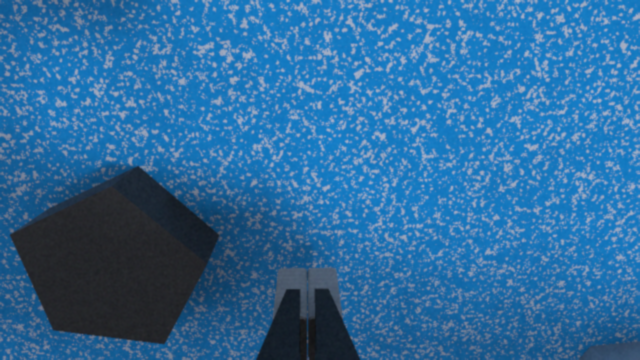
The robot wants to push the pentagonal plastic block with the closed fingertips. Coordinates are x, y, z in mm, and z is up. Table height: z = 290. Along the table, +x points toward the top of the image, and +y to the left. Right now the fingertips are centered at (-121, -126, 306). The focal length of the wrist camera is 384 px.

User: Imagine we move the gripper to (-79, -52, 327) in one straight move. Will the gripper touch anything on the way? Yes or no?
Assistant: No

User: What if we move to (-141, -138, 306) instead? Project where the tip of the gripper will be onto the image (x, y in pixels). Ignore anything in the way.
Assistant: (340, 331)
